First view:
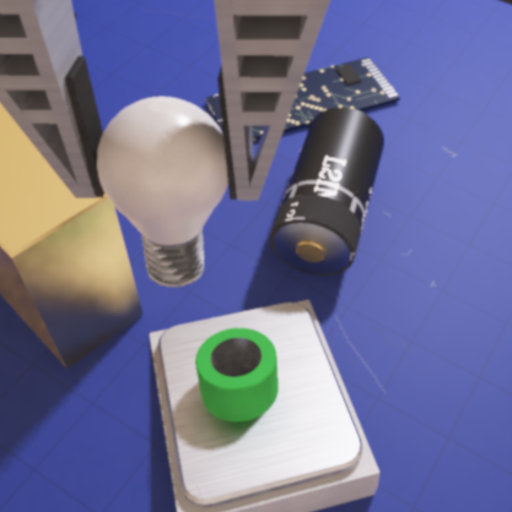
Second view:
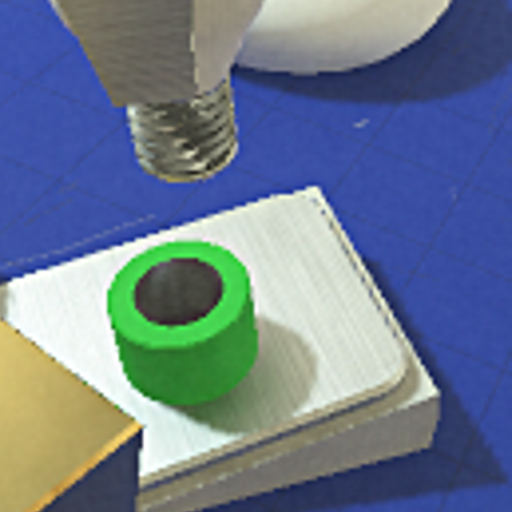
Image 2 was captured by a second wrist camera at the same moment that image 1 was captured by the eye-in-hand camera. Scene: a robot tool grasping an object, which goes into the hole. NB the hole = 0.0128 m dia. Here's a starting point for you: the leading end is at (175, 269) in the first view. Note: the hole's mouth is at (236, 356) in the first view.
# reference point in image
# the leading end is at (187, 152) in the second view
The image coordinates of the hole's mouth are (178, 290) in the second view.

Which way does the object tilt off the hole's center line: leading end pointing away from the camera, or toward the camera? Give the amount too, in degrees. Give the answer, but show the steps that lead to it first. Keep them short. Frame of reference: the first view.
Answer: Leading end at (175, 269)
30 mm back along its center line: (163, 146)
If it were straight, that would be at (153, 145)
The difference has a component of 2.1 px toward the camera
At about 2.99 px/mm, that's 2.1 / 2.99 = 0.7 mm
Its rear end leans asin(0.7 / 30) = 1° that way, so its leading end points away from the camera
So: away, 1°
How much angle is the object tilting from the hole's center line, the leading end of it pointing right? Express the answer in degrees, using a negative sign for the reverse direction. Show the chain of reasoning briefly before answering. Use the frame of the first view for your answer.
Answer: Leading end at (175, 269)
30 mm back along its center line: (163, 146)
If it were straight, that would be at (153, 145)
The difference has a component of 10.1 px right
At about 5.71 px/mm, that's 10.1 / 5.71 = 1.8 mm
Its rear end leans asin(1.8 / 30) = 3° that way, so its leading end points left
So: -3
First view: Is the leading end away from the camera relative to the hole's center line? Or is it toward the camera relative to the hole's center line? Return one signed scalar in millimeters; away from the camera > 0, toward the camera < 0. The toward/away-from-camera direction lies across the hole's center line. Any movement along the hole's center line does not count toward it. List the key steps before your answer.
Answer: The first view: leading end at (175, 269), hole at (236, 356)
The second view: leading end at (187, 152), hole at (178, 290)
Let g be the gap along the axis, d the offset away from the first view's camera, and s the offset to the right in the first view
s ≈ -10.4 mm
In the first view it looks 19.6 mm out along the axis: 0.65 g + 0.76 d + 0.04 s = 19.6
In the second view it looks 4.1 mm across the axis (right is positive): -1.0 d - 0.09 s = 4.1
Solving: g = 34.5 mm, d = -3.2 mm
So: -3.2
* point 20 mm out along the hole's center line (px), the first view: (229, 299)
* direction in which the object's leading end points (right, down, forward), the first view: [-0.06, 0.73, 0.68]
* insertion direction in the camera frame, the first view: [0.01, 0.74, 0.67]
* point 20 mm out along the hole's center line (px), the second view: (158, 190)
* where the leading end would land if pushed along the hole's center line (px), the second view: (219, 338)
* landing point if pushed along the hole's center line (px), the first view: (195, 373)
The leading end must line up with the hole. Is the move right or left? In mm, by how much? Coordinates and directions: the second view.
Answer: left, 4.3 mm
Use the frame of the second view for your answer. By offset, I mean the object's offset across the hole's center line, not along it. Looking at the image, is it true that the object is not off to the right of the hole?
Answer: No
